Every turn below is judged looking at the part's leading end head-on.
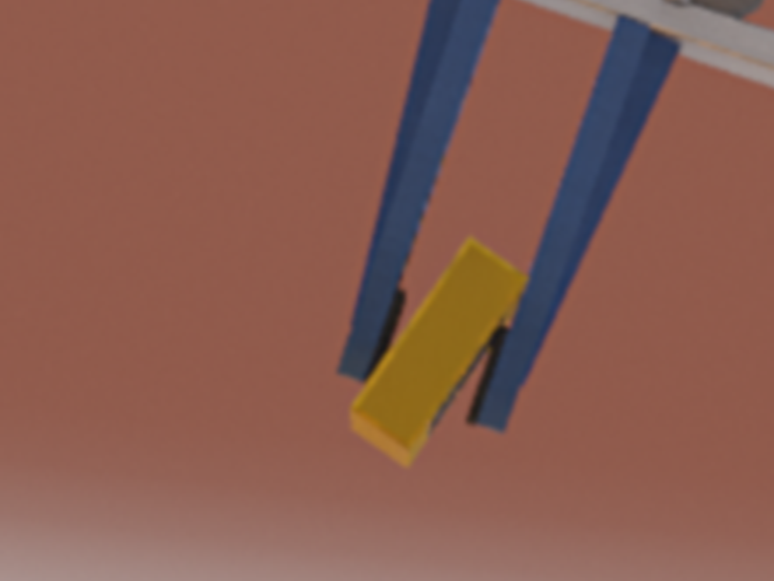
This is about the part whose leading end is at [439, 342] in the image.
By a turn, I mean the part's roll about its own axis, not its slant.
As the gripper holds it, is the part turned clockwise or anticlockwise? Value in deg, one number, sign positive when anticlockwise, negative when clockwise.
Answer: -15.3
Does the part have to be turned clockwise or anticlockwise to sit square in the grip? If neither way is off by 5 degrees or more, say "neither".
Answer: anticlockwise
